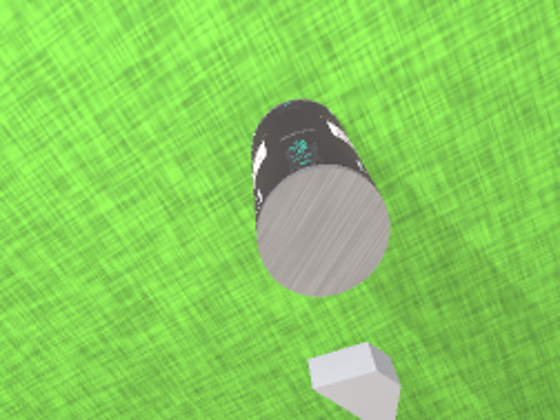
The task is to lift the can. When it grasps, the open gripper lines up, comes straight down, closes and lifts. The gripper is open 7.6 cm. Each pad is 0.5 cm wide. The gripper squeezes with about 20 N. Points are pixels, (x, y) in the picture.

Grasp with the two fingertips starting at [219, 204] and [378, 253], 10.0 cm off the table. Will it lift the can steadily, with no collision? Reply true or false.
true
